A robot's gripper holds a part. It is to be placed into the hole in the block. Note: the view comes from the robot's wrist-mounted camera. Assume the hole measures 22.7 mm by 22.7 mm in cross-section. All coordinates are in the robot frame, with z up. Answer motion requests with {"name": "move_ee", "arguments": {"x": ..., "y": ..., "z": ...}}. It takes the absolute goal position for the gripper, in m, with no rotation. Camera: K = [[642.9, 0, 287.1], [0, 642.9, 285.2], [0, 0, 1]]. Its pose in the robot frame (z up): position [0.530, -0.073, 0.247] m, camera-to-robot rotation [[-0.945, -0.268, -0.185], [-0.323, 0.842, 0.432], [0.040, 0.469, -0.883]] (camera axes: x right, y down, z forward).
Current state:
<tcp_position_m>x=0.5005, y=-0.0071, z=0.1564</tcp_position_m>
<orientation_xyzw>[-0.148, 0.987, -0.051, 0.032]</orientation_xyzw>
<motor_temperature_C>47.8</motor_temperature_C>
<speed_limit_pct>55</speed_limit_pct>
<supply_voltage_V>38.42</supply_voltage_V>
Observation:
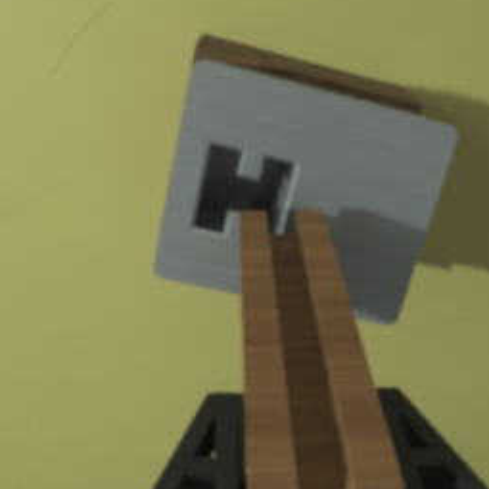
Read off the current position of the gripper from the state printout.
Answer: x=0.5005, y=-0.0071, z=0.1564
